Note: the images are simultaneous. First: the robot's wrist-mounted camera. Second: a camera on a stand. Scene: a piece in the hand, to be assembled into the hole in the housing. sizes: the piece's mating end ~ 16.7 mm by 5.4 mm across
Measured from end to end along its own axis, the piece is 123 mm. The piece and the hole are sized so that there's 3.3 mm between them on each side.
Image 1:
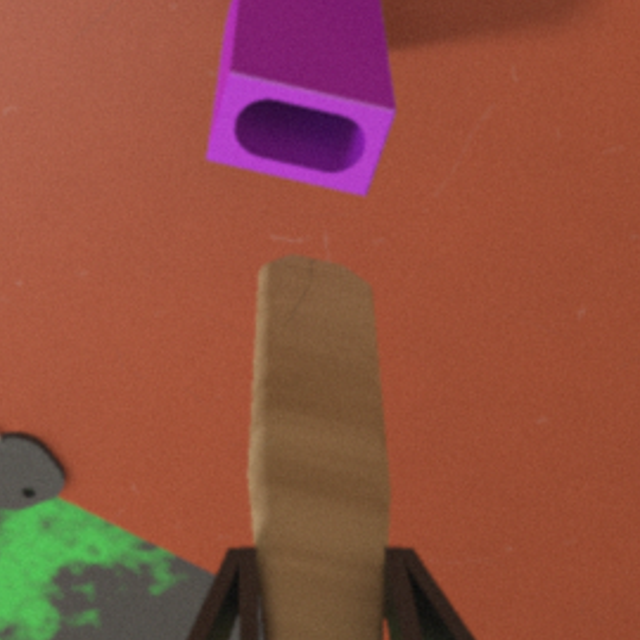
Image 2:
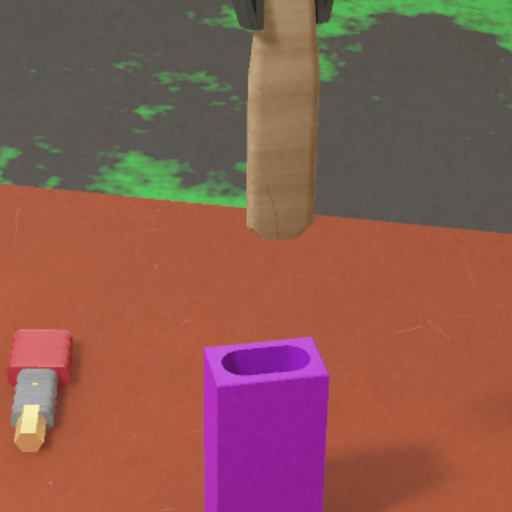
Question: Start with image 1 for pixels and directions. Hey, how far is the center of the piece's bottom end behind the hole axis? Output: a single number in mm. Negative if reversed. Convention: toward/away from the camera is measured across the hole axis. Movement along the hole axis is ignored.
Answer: 1.2

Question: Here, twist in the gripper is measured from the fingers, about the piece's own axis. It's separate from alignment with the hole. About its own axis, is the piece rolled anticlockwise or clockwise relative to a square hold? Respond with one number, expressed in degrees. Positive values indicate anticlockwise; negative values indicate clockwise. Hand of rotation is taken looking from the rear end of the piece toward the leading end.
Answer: -13

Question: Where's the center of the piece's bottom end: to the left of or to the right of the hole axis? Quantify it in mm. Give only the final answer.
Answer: right, 2.3 mm

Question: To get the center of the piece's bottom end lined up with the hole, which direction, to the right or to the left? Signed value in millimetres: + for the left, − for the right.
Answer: 2.3
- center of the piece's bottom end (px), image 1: (315, 268)
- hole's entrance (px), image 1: (300, 136)
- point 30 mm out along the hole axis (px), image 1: (299, 235)
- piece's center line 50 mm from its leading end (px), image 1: (320, 545)
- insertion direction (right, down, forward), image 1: [0.05, -0.50, 0.86]
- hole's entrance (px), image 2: (266, 360)
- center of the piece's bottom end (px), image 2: (279, 236)
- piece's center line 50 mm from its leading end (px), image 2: (285, 40)
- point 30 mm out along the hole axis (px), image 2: (268, 259)
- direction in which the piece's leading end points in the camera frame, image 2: [-0.07, 0.78, 0.62]
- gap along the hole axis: 36.5 mm
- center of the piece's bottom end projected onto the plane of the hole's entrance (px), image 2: (276, 360)
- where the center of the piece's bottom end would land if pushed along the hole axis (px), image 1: (313, 142)
